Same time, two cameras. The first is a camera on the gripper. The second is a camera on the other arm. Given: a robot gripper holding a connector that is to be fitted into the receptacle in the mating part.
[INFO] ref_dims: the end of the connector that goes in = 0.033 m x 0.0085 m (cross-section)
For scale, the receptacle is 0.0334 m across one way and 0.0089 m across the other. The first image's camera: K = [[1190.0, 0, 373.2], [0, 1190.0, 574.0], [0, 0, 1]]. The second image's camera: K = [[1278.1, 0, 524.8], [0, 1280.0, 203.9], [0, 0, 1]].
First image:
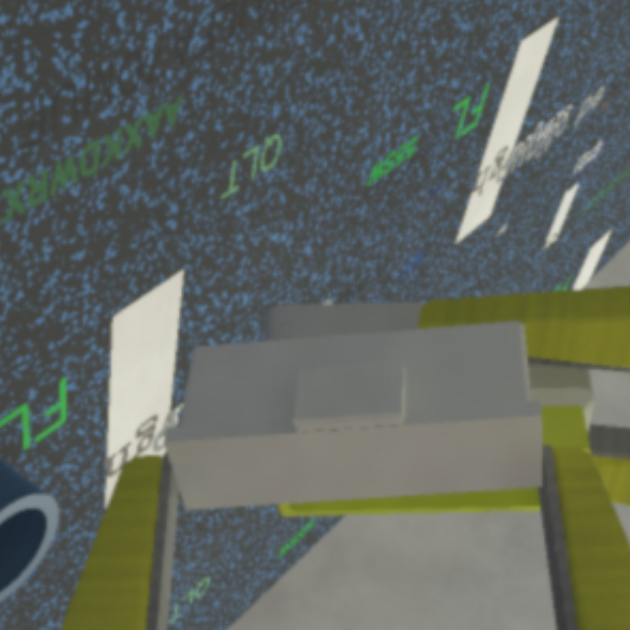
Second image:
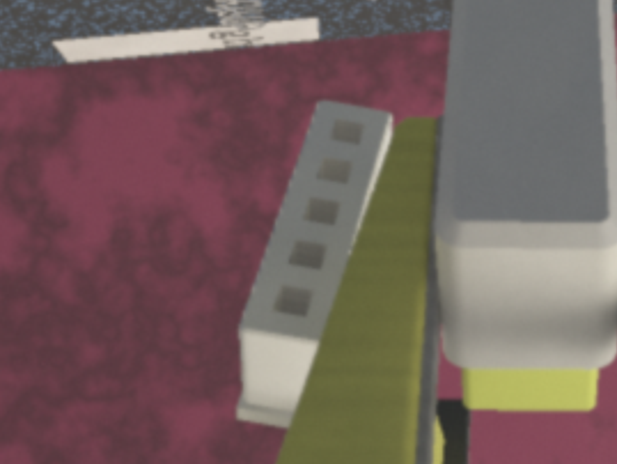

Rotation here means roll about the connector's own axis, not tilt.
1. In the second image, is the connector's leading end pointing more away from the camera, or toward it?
Toward

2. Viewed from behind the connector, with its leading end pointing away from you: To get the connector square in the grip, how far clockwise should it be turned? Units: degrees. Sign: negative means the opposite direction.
6.2
